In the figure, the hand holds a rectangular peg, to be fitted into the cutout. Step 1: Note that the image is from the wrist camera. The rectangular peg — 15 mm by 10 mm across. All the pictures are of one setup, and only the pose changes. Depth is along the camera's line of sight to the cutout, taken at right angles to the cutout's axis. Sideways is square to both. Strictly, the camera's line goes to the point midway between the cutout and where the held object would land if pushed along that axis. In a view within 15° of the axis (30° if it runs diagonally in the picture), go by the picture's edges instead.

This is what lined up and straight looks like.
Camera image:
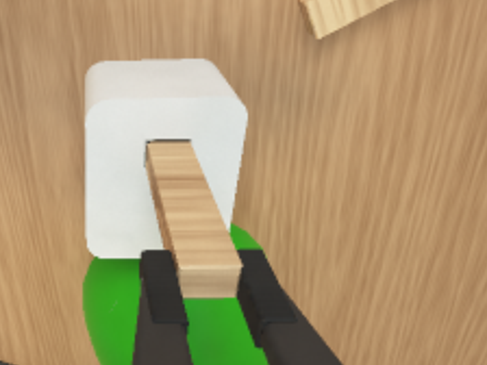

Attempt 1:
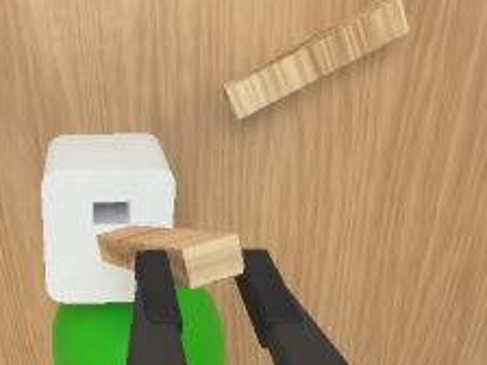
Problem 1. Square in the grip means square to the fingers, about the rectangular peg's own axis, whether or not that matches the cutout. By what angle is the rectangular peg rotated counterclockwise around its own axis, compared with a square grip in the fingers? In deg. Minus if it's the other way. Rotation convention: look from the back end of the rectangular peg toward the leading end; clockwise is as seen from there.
13.4
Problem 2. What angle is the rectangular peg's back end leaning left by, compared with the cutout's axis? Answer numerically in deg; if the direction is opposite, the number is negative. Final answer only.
-17.6
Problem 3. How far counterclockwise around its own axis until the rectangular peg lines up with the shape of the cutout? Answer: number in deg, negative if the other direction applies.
-10.2
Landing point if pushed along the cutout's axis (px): [113, 209]

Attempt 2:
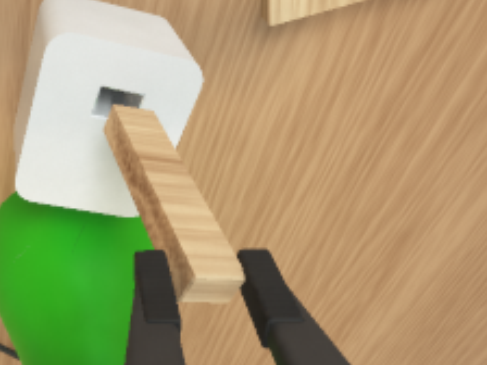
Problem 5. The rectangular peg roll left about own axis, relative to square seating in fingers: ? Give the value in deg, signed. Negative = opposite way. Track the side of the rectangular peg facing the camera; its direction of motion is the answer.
-18.7
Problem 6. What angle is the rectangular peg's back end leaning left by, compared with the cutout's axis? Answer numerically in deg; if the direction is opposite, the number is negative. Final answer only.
-4.2
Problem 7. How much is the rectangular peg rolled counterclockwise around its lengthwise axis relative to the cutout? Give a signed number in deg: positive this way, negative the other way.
-1.3
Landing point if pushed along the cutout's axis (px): [123, 108]

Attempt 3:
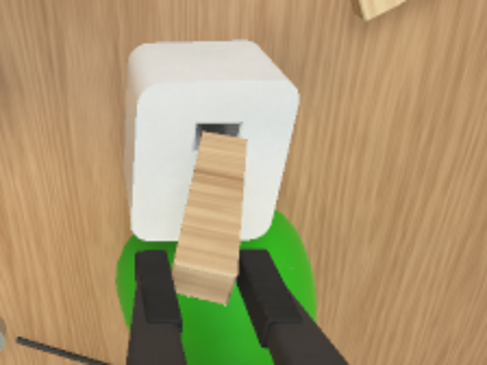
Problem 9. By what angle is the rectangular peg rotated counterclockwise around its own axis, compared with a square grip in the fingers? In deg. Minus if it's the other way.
-5.0
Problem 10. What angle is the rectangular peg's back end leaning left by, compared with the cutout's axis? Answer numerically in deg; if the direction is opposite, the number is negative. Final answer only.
13.7
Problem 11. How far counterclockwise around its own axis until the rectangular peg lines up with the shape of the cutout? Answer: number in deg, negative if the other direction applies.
5.2
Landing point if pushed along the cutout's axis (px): [217, 138]
